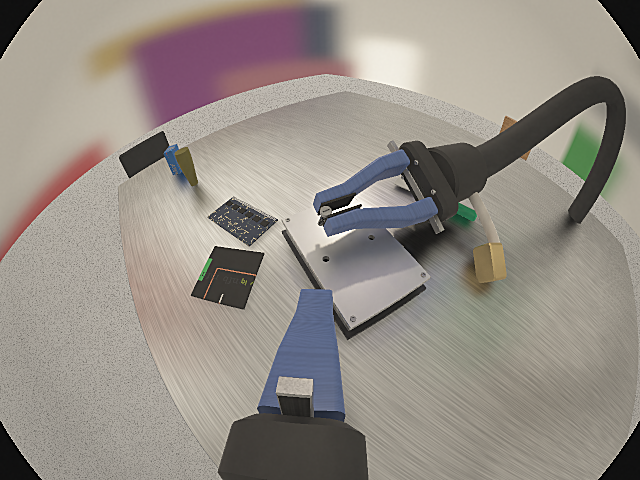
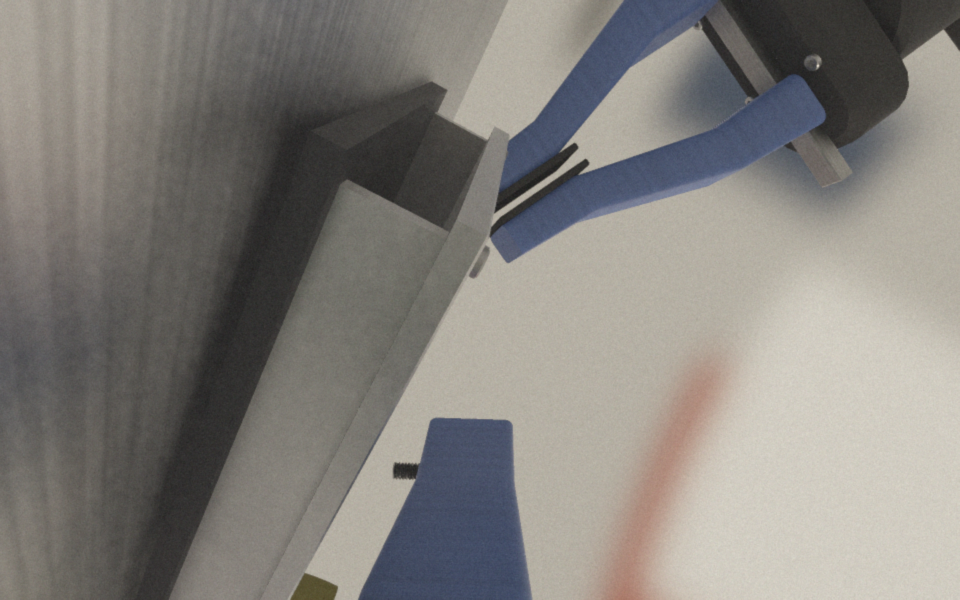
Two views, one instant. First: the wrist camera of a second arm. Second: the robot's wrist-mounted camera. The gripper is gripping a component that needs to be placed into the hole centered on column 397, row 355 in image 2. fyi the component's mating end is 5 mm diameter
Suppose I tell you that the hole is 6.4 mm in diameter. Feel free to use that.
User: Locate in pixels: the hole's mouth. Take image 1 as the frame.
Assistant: [325, 258]

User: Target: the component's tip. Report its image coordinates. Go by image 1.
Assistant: [320, 223]

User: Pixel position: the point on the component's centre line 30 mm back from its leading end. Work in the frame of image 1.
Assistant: [326, 211]

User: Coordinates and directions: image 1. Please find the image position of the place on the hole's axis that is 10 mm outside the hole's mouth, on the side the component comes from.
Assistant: [325, 252]

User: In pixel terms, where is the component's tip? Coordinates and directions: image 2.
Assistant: [393, 470]

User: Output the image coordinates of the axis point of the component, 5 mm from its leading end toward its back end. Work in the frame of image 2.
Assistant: [411, 471]

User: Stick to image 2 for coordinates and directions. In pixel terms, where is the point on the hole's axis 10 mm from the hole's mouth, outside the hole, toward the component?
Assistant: [429, 370]

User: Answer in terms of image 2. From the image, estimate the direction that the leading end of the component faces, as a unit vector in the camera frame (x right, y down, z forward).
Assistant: [-1.00, -0.02, 0.03]

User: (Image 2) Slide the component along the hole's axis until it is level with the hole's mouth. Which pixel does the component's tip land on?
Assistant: [349, 450]

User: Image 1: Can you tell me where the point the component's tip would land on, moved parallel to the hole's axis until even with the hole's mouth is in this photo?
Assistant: [320, 233]

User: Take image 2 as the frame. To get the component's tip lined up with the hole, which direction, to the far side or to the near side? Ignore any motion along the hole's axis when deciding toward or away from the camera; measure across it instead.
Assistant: near side

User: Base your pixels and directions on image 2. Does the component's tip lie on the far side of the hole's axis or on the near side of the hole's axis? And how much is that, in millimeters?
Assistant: far side, 8.8 mm

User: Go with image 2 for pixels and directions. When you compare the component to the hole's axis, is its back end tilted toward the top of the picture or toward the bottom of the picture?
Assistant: up

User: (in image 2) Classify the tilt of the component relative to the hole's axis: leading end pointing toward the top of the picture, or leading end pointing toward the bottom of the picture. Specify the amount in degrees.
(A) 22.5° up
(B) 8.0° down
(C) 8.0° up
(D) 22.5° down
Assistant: D

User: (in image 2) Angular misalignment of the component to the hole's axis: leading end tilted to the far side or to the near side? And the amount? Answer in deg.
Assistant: far side, 15.1°

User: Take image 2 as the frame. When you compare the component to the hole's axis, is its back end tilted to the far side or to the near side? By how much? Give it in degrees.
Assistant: near side, 15.1°
